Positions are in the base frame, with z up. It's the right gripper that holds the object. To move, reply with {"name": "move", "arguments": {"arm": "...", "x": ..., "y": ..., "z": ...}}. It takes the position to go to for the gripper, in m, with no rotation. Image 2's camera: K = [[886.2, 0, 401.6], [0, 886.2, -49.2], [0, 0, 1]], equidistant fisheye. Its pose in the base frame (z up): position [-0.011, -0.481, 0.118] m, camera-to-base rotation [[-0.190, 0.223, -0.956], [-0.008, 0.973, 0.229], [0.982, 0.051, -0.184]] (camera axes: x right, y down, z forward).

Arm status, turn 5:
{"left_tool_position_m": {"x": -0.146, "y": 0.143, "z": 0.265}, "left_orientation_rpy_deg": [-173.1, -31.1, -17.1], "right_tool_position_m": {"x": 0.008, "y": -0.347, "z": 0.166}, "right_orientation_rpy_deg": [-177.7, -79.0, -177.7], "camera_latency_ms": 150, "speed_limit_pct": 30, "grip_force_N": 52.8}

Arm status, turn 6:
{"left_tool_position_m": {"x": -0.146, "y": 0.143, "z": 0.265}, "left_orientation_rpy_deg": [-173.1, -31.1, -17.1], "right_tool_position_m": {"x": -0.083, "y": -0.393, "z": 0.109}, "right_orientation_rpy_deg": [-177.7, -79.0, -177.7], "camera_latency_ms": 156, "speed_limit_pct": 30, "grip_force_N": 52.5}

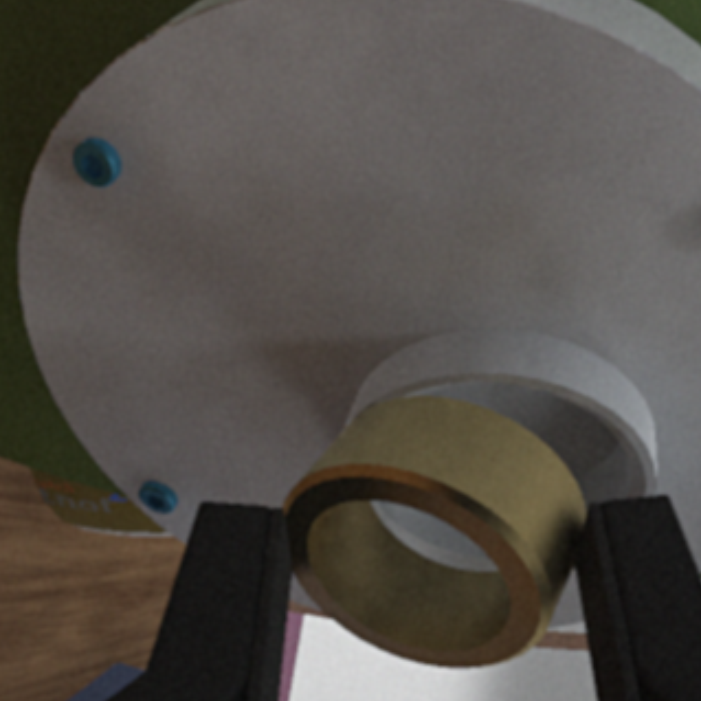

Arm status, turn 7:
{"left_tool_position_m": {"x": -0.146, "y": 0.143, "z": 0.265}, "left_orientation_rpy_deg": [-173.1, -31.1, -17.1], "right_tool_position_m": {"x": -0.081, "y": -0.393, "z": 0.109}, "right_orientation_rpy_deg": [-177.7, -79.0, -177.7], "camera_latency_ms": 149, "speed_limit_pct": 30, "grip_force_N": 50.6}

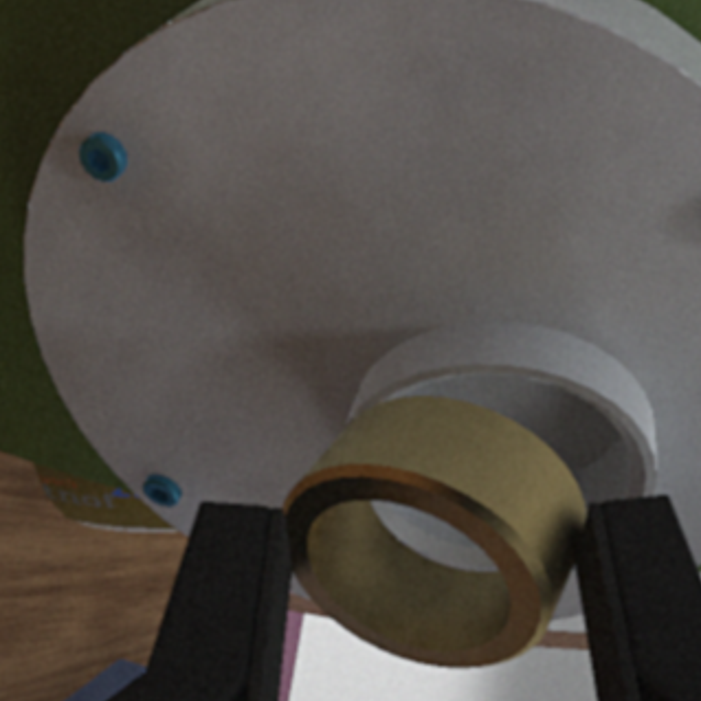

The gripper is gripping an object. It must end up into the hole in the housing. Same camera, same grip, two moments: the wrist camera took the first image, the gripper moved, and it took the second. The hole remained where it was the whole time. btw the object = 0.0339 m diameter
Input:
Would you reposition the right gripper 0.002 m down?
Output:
{"name": "move", "arguments": {"arm": "right", "x": -0.081, "y": -0.393, "z": 0.107}}
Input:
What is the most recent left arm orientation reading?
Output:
[-173.1, -31.1, -17.1]
